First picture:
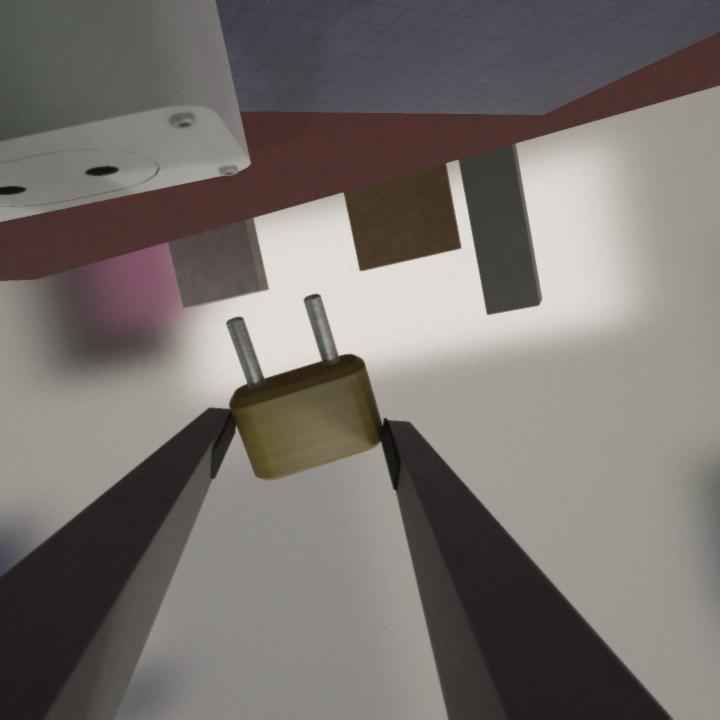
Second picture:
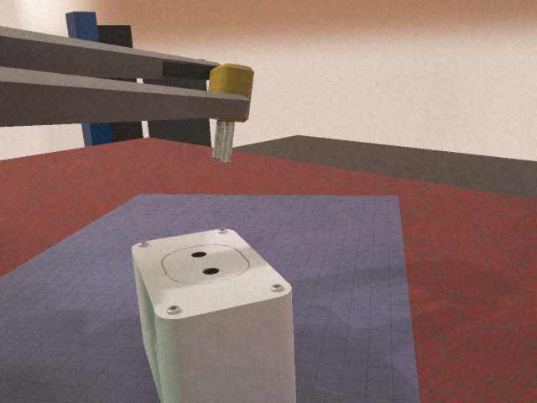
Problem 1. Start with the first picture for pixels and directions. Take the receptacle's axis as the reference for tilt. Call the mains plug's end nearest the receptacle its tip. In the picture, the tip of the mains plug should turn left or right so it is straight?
right

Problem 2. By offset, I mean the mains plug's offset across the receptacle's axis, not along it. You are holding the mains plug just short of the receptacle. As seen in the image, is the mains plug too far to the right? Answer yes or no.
Yes

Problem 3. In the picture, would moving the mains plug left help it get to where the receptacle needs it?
Yes

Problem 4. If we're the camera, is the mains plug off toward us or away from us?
away from us

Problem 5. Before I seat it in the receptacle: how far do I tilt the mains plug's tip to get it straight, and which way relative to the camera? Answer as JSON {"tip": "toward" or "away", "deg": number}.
{"tip": "away", "deg": 11}
